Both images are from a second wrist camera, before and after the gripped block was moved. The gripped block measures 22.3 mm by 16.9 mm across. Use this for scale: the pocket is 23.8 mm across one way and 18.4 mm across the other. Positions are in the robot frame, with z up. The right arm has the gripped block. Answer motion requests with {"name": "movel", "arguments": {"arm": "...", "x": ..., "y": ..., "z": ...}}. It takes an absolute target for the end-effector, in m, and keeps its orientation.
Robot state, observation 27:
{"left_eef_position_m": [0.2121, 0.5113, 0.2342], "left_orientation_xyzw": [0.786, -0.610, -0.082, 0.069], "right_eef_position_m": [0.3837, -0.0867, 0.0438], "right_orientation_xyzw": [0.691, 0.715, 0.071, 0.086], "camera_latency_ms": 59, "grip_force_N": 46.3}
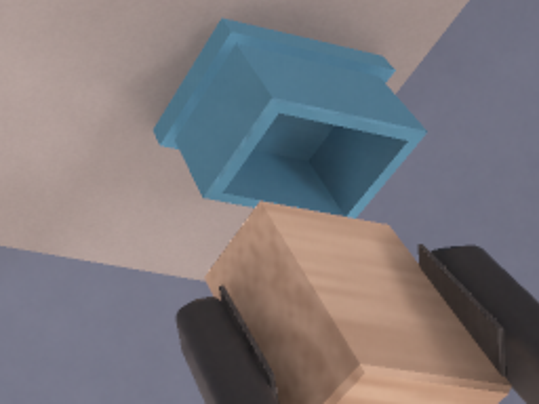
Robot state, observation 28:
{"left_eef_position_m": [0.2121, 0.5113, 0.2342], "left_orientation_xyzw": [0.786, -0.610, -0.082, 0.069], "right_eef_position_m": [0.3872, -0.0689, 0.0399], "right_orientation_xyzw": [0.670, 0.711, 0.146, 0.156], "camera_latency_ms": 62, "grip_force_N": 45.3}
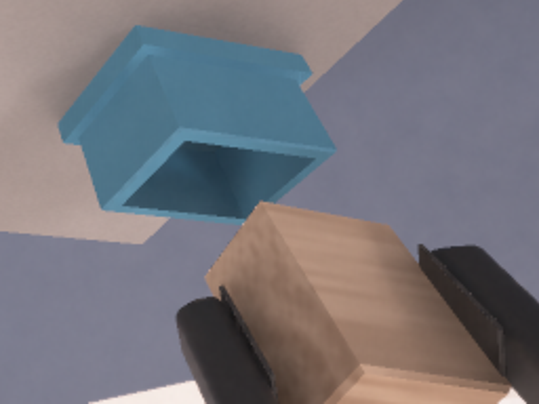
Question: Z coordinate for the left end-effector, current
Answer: 0.2342 m
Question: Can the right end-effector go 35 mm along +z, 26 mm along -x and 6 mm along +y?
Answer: {"name": "movel", "arguments": {"arm": "right", "x": 0.3612, "y": -0.0629, "z": 0.0749}}
